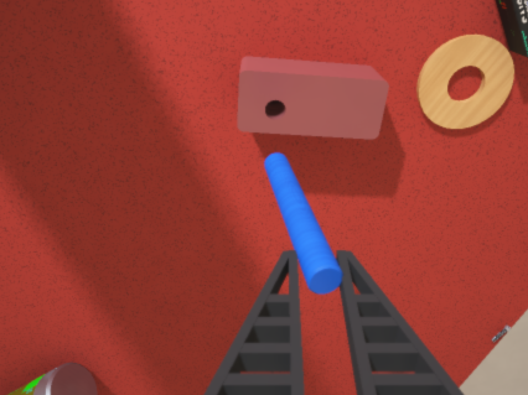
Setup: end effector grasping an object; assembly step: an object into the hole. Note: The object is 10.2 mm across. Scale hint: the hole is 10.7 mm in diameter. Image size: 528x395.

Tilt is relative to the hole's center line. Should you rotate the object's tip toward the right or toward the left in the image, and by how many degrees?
Toward the right, 8.2°
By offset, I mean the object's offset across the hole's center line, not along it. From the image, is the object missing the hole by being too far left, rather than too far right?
Yes
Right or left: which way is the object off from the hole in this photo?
It's off to the left.
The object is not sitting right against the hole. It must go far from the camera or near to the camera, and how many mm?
Near to the camera, by 7.8 mm.
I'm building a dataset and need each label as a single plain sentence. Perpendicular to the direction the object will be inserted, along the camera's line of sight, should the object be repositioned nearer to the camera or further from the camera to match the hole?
It should be repositioned nearer to the camera.
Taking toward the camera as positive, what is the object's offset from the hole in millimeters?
-7.8 mm
